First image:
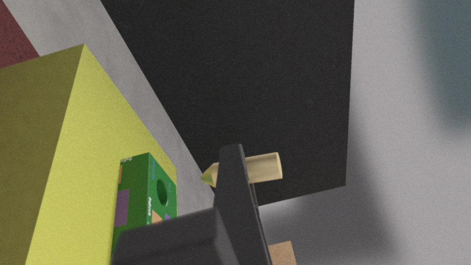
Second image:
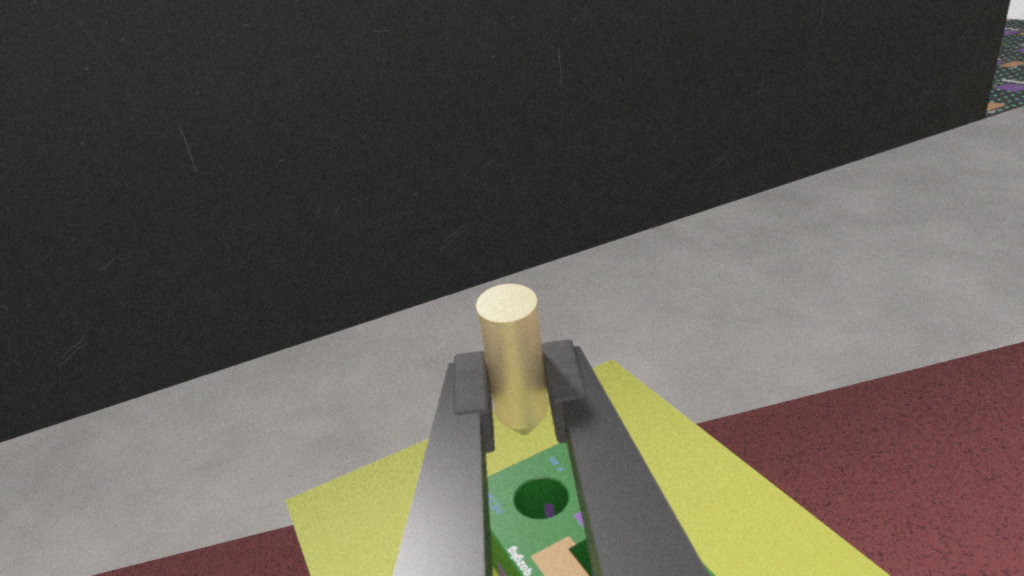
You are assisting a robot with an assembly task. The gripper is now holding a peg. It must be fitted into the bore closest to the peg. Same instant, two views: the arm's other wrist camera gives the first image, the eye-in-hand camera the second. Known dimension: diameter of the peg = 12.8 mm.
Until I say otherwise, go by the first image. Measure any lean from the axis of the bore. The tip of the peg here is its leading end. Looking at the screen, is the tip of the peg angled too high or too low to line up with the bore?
Too high
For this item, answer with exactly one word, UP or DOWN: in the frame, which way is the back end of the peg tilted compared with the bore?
DOWN
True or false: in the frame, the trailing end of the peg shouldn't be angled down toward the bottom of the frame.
True
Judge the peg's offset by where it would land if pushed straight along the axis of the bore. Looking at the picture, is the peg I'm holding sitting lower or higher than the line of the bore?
higher
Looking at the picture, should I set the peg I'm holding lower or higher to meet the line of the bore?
lower
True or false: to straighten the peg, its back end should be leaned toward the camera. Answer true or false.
false
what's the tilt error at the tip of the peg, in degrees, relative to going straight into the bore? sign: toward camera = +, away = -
-7°
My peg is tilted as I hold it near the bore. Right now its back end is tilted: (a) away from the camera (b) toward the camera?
b
